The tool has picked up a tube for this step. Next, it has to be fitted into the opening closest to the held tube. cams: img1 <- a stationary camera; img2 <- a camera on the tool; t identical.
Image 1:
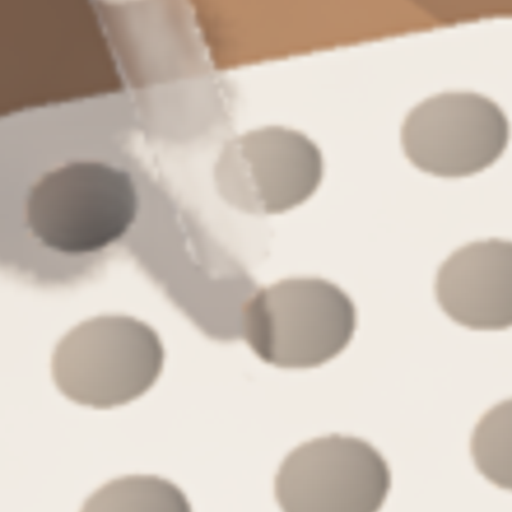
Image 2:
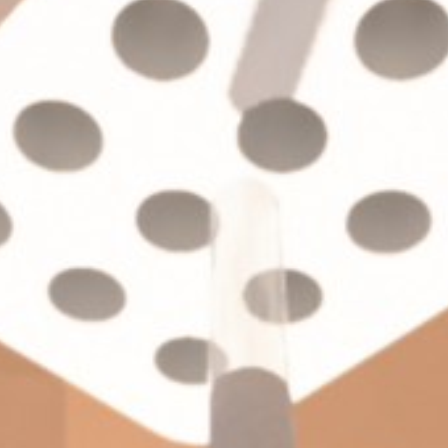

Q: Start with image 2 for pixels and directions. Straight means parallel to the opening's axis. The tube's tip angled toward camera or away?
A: away

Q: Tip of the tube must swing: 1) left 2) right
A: 2

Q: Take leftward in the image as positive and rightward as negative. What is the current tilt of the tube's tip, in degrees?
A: 3°

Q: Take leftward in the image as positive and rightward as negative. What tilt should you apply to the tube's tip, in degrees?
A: -3°

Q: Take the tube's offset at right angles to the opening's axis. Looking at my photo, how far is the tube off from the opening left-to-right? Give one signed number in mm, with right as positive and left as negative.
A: -4.0 mm

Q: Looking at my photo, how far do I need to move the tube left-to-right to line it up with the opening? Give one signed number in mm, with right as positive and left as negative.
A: +4.0 mm

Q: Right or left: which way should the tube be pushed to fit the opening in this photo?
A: It should be pushed to the right.

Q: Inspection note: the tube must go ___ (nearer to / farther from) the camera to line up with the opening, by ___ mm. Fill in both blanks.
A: Farther from, 2.2 mm
